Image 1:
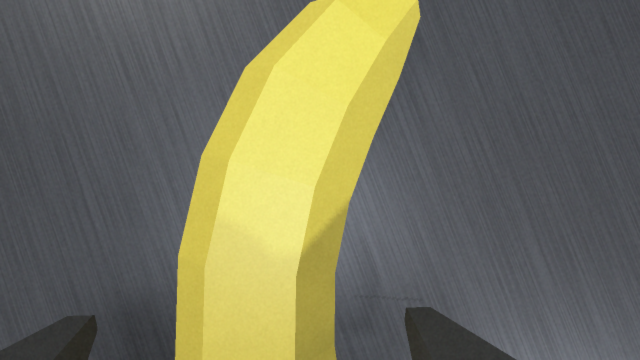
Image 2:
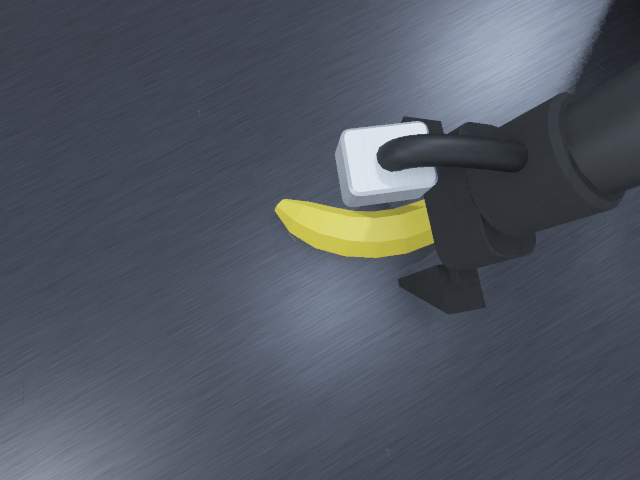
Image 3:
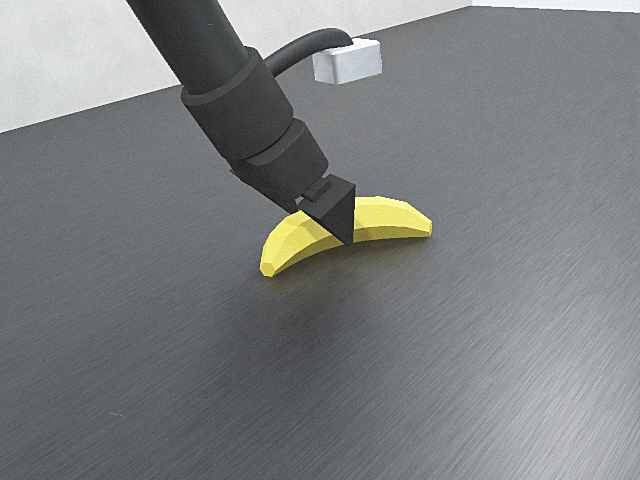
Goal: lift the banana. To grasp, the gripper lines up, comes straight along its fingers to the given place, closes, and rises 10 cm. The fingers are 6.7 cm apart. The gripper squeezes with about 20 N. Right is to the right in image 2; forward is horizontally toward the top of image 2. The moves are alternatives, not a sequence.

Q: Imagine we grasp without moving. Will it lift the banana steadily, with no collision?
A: Yes.

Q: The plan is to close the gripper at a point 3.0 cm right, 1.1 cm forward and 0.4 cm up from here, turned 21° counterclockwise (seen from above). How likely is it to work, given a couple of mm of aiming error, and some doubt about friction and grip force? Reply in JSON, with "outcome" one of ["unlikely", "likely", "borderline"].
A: {"outcome": "borderline"}

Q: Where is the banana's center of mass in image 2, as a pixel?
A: (373, 226)

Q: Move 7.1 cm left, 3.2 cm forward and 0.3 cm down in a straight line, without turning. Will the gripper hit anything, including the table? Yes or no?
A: Yes

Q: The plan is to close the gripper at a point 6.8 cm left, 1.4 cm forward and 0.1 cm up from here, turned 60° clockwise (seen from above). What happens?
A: It slips out of the fingers as they lift.

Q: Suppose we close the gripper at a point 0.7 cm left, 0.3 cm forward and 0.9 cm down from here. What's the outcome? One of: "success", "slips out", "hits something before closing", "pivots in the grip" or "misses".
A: success

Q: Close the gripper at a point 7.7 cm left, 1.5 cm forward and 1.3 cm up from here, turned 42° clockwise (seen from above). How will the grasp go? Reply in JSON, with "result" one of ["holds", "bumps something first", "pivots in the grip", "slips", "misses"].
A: {"result": "misses"}

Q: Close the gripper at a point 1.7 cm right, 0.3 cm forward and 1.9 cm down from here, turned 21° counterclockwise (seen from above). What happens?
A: A finger hits the table on the way in.

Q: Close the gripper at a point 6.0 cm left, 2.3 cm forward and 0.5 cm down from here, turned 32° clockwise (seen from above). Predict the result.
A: It's held firmly, and lifts cleanly.

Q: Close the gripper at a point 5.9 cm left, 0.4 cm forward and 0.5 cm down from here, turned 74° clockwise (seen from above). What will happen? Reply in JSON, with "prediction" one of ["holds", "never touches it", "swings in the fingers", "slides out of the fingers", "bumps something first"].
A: {"prediction": "bumps something first"}
